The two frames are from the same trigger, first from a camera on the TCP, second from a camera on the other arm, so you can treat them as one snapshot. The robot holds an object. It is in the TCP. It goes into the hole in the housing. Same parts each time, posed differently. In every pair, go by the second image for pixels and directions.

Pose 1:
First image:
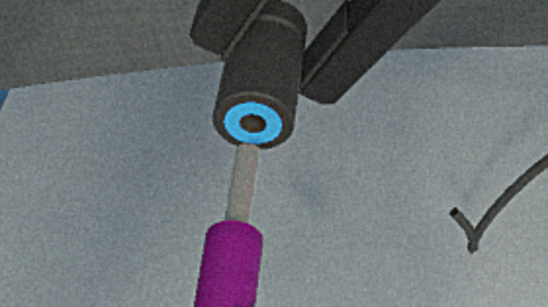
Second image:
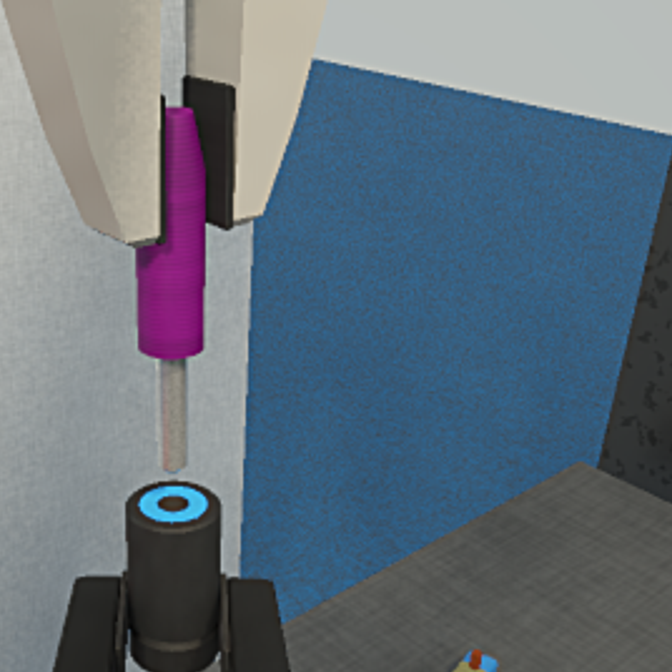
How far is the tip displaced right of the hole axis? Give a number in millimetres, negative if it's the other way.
0
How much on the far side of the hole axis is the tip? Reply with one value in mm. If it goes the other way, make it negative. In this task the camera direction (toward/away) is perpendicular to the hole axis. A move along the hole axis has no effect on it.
0
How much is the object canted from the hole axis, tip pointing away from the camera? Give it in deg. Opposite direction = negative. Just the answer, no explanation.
0
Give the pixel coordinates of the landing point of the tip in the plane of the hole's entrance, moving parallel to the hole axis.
[172, 503]

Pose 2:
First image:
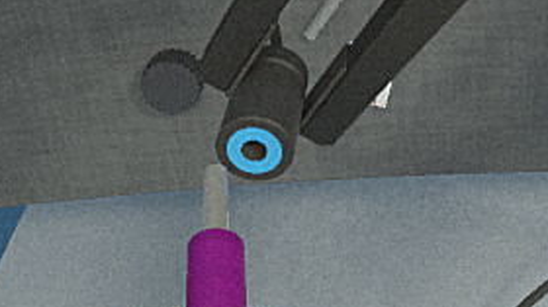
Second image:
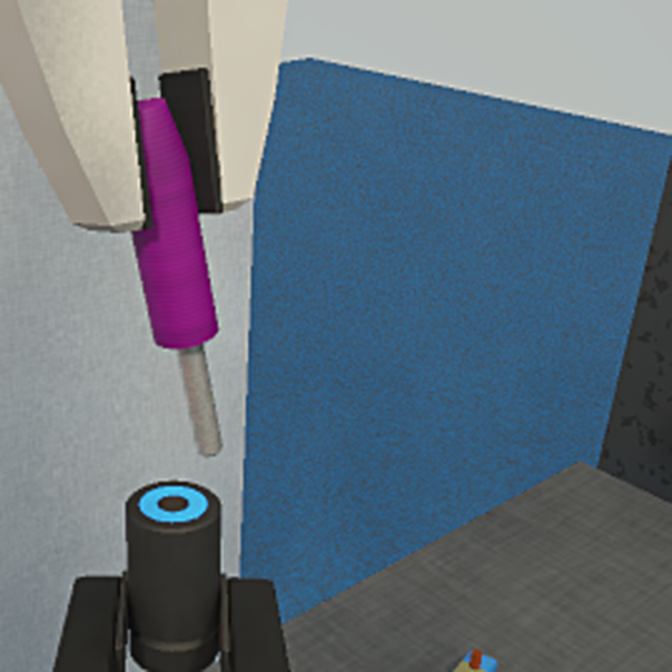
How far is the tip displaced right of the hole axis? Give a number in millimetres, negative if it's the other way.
5
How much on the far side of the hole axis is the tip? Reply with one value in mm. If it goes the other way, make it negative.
2
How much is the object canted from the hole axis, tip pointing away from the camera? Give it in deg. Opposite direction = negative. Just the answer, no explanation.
2
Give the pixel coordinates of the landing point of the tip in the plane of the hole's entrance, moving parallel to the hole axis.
[208, 496]

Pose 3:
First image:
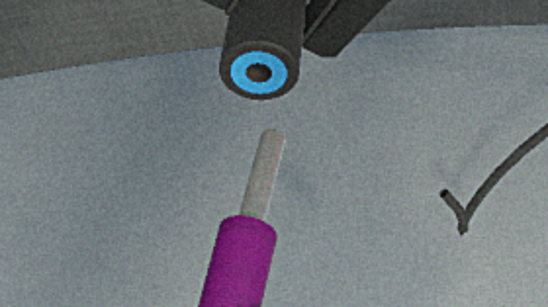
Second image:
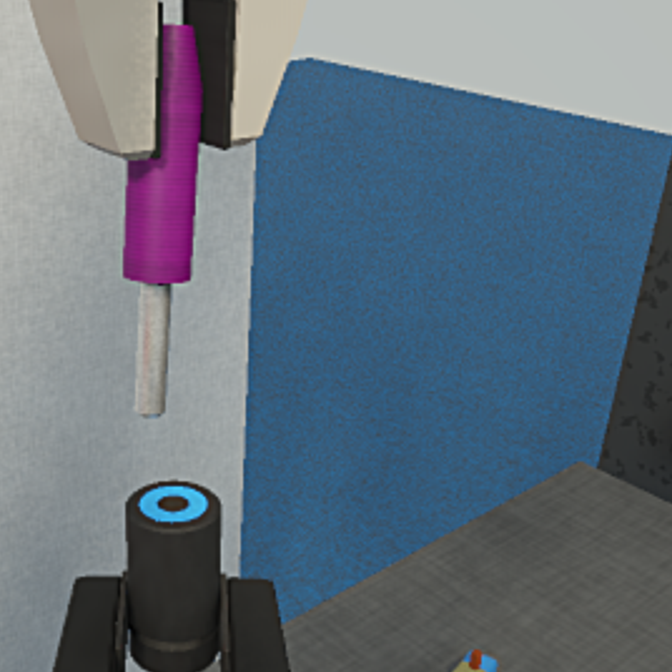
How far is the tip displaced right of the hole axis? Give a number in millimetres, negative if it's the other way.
-3
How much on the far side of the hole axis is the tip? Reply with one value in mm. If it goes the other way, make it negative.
-2
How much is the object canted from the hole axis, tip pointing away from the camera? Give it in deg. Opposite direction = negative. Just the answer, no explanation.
-10
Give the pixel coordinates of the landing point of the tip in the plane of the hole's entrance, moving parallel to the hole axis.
[151, 513]

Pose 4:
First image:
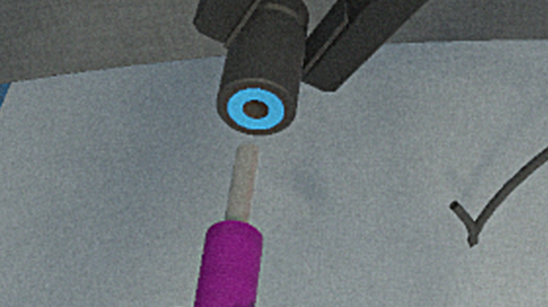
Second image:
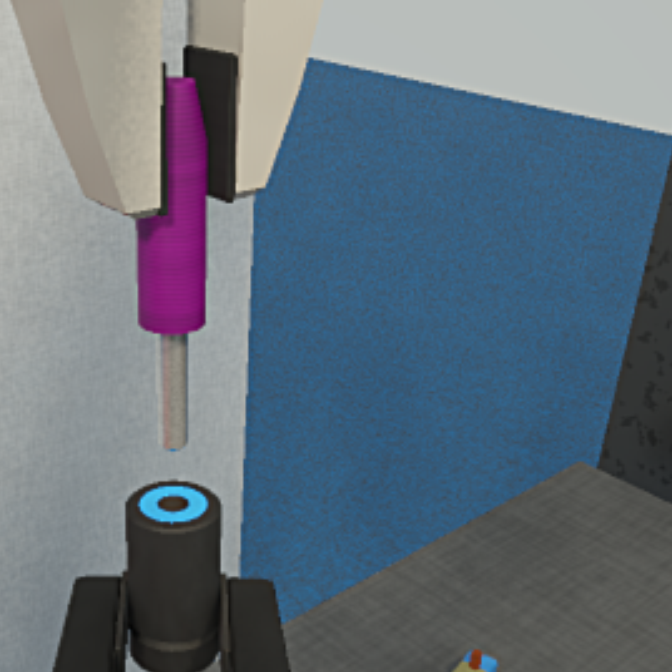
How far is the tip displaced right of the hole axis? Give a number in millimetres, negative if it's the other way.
0
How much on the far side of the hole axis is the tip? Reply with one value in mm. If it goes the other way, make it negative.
0
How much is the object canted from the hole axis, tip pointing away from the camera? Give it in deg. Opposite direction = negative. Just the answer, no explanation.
0
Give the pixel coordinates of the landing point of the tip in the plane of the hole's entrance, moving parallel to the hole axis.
[173, 503]
